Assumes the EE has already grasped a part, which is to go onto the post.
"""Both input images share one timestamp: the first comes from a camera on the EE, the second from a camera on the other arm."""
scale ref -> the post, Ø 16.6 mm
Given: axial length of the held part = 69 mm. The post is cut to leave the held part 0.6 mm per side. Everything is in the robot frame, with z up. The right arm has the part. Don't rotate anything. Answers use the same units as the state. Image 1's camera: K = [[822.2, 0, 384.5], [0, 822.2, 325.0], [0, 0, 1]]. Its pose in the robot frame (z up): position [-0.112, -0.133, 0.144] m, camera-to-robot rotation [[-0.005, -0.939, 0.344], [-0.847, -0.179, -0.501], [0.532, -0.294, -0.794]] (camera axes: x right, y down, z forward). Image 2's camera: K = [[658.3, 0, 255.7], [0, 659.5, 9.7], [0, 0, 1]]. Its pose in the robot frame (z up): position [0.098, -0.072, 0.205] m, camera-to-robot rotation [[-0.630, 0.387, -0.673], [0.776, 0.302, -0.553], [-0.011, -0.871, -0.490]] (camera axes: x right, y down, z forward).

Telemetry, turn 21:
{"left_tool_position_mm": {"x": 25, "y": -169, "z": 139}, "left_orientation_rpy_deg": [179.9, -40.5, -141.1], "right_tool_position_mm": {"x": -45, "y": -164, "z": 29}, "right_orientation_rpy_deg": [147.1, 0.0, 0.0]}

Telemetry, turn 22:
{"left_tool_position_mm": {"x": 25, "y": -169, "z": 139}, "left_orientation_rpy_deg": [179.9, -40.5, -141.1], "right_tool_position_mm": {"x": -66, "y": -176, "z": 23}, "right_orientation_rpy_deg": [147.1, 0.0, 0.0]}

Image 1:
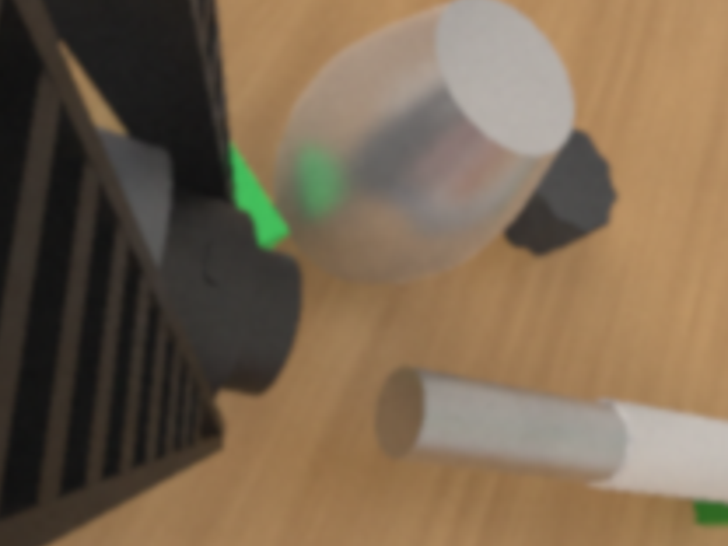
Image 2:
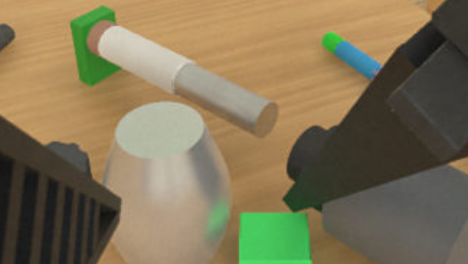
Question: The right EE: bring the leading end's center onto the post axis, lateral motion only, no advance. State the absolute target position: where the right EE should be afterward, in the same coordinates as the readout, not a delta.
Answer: {"x": -76, "y": -176, "z": 19}
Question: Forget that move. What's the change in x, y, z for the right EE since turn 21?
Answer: {"x": -21, "y": -12, "z": -6}
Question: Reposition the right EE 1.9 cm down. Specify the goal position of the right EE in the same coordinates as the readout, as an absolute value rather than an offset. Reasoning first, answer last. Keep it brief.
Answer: Now at {"x": -66, "y": -176, "z": 23}
Move by {"x": 0, "y": 0, "z": -19}
x: -66 + 0 = -66
y: -176 + 0 = -176
z: 23 - 19 = 4
So: {"x": -66, "y": -176, "z": 4}
